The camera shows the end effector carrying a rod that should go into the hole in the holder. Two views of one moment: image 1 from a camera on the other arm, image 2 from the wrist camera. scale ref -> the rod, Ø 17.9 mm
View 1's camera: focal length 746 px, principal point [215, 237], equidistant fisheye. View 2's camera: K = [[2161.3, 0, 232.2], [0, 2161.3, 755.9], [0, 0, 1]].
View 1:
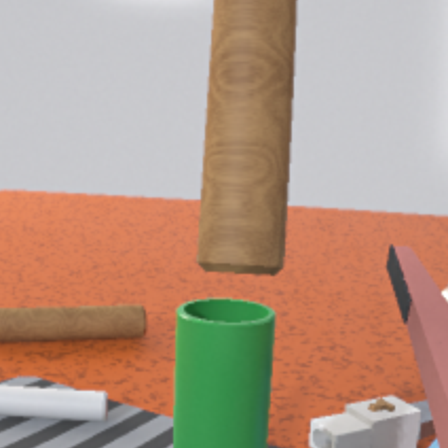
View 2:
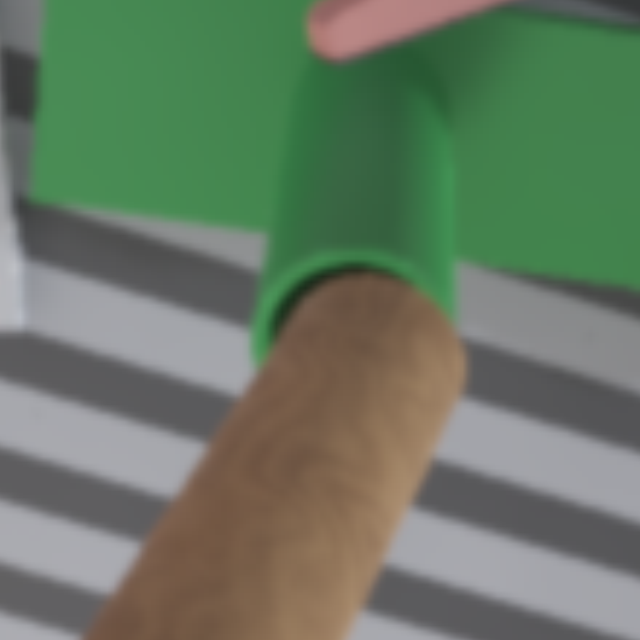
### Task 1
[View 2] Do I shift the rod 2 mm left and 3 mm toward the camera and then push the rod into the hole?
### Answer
Not yet. That move goes the wrong way. Tilt the rod's tail end 12° right, pivoting on its tip. Move the rod 2 mm left and 3 mm away from the camera. Then guide it straight in.
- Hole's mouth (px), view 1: [226, 310]
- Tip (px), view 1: [239, 273]
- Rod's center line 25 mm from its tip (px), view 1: [247, 151]
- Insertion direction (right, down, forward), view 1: [-0.04, 0.99, 0.17]
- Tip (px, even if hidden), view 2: [377, 355]
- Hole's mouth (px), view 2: [353, 347]
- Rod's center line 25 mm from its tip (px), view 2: [313, 471]
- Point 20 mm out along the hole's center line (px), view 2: [347, 432]
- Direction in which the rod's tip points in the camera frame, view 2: [0.28, -0.55, 0.78]
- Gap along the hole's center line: 9 mm
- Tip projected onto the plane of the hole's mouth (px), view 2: [379, 320]
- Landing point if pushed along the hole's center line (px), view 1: [237, 314]

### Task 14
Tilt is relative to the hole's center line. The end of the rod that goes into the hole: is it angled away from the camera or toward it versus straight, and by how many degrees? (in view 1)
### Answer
Toward the camera, 12°

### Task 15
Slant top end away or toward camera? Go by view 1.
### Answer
toward
